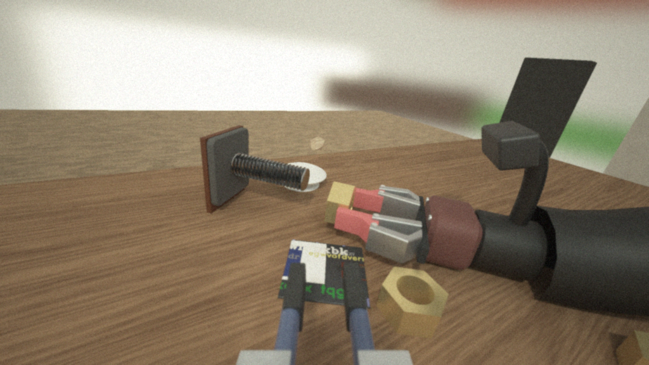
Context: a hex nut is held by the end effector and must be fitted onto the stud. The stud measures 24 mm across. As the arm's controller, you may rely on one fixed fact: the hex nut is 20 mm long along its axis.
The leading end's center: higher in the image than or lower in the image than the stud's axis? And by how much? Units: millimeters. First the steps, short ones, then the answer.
Leading end at (330, 201), stud at (306, 179)
Gap along the axis ≈ 28.0 mm
Pushed straight on, it lands at (304, 195)
Its miss has a component of 15.9 px down in the image
Scale that way ≈ 1.01 px/mm
Offset = 15.9 / 1.01 = 15.7 mm
Answer: 15.7 mm lower
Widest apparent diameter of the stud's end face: 22 px
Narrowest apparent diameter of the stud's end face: 6 px
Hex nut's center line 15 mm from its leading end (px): (345, 205)
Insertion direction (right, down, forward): [-0.95, -0.21, 0.21]
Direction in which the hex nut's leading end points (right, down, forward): [-0.95, -0.21, 0.21]
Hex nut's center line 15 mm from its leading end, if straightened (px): (345, 205)
